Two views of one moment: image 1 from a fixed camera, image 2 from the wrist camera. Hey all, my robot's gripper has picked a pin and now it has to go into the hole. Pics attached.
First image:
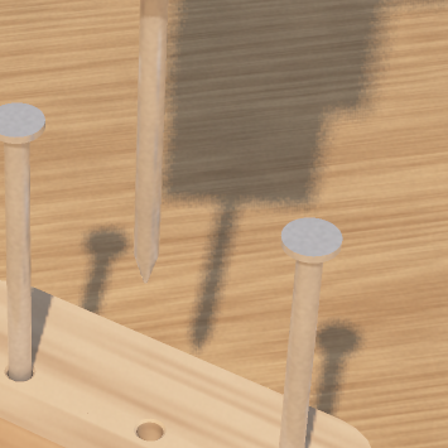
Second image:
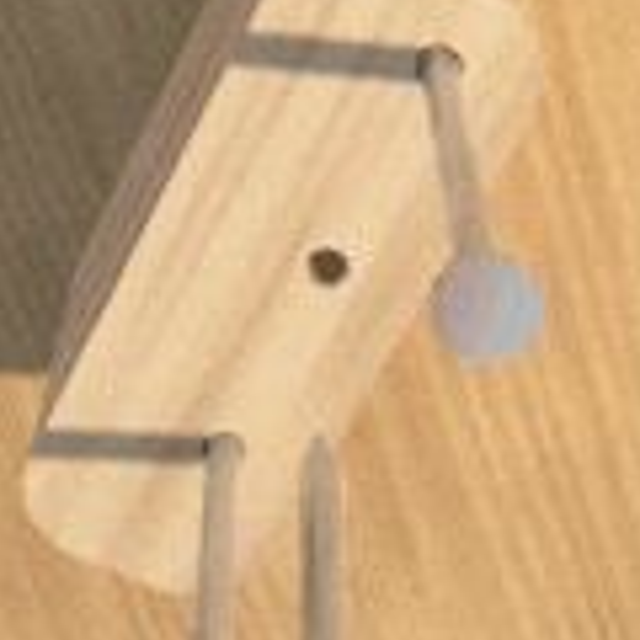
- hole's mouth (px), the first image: [149, 429]
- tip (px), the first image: [145, 282]
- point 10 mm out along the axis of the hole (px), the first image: [152, 373]
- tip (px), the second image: [319, 435]
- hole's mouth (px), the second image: [326, 269]
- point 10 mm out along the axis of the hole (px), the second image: [327, 325]
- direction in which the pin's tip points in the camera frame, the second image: [-0.04, -0.45, 0.89]
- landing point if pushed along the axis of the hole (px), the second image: [316, 282]
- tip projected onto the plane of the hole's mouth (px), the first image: [140, 424]

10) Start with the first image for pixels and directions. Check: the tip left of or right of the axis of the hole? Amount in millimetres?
1.2 mm left

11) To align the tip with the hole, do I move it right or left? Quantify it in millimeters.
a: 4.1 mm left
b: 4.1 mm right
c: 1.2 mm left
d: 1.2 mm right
d

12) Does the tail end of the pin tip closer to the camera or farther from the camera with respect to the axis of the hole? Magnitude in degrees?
0°

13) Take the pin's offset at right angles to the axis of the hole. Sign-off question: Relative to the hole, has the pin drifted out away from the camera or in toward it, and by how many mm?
Out away from the camera, 0.9 mm

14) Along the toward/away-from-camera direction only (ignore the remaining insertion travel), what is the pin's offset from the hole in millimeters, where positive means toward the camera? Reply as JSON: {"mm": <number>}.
{"mm": -0.9}
